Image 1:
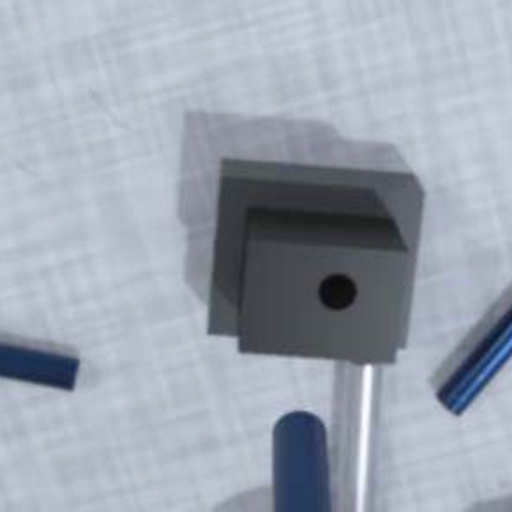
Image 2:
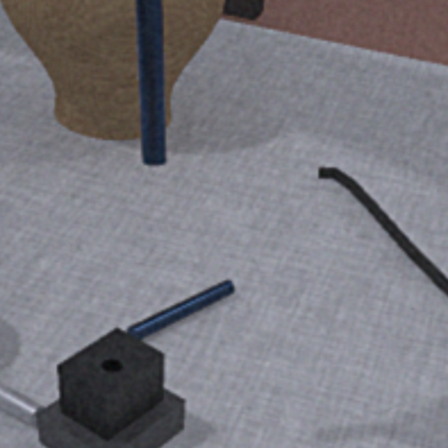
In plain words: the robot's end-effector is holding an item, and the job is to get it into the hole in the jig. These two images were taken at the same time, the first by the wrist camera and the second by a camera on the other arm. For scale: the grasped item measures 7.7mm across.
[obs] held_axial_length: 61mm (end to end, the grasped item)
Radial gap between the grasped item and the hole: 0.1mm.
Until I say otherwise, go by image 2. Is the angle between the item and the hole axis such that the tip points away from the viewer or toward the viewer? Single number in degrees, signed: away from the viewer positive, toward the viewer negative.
-4
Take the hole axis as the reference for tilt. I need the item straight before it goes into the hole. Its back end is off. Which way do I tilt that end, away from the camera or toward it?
Toward the camera.
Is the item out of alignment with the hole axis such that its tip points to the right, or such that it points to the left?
Right
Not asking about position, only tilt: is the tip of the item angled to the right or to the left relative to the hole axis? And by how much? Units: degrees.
3° right
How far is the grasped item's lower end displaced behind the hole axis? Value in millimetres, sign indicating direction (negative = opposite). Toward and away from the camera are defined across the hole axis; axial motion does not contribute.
4.8
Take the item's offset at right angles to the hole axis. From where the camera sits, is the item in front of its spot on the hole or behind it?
behind
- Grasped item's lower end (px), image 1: [299, 435]
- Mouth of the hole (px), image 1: [337, 292]
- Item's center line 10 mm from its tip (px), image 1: [301, 477]
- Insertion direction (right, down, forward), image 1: [-0.03, -0.19, 0.98]
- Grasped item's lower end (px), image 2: [154, 161]
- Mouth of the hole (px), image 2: [112, 365]
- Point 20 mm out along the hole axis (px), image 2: [111, 320]
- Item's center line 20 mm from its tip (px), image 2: [152, 93]
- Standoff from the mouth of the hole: 76.3 mm
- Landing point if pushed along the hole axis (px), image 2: [149, 358]
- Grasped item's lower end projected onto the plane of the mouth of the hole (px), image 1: [278, 253]
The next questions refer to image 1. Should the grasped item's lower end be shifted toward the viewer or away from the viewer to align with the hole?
Away
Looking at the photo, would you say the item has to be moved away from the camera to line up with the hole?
Yes
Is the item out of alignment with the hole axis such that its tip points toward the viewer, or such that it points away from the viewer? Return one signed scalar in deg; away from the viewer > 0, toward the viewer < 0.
-5
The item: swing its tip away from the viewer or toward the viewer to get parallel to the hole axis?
Away
